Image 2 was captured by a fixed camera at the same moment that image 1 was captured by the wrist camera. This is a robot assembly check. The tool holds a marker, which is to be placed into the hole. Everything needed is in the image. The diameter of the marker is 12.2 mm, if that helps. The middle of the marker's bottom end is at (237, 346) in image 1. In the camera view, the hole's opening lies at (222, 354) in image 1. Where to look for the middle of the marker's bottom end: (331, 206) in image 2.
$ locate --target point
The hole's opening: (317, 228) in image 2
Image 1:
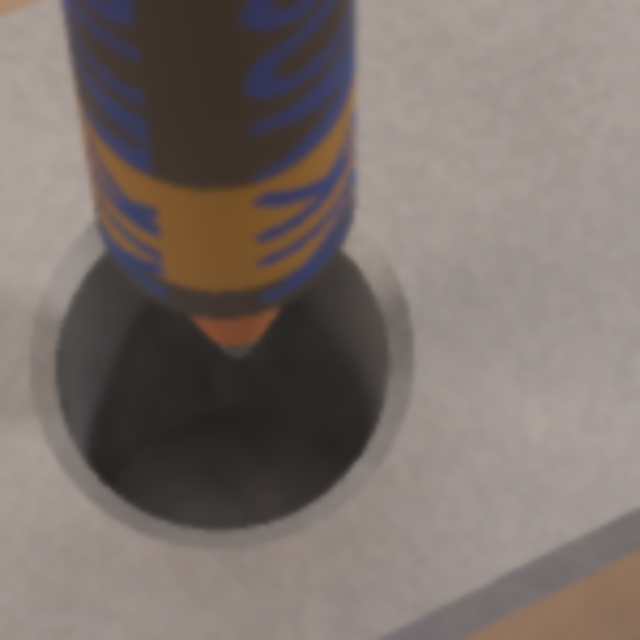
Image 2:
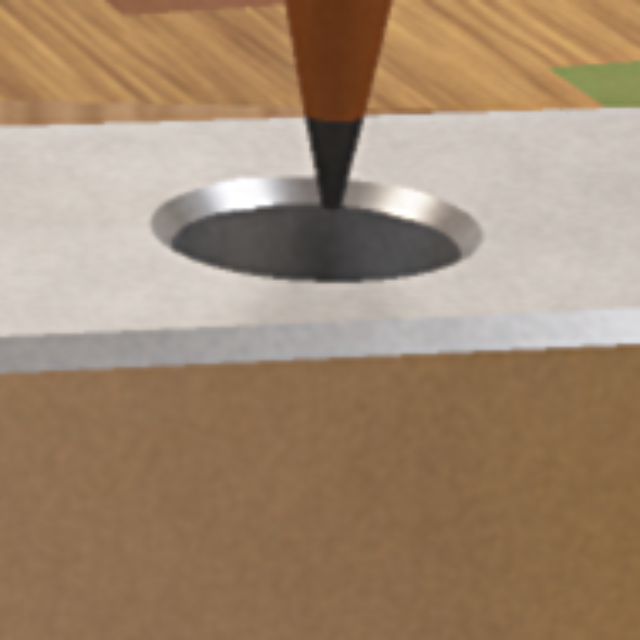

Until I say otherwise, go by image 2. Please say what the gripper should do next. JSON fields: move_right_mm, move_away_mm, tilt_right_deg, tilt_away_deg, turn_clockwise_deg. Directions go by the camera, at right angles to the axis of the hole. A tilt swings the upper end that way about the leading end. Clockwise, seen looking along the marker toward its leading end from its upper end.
{"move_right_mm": -0.8, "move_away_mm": 0.2, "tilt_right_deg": 0, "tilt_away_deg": 0, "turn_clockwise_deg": 0}
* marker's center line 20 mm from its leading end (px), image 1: (226, 212)
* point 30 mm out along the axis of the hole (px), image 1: (203, 150)
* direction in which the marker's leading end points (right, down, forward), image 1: [-0.01, 0.53, 0.85]
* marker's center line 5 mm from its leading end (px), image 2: (334, 124)
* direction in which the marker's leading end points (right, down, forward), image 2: [-0.06, 0.90, 0.44]
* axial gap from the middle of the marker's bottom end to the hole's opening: 1.4 mm
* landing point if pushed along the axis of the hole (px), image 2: (330, 229)
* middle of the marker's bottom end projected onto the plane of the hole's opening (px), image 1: (238, 355)
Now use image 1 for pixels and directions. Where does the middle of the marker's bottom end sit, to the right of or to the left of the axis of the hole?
right
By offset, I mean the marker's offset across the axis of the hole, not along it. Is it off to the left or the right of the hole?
right
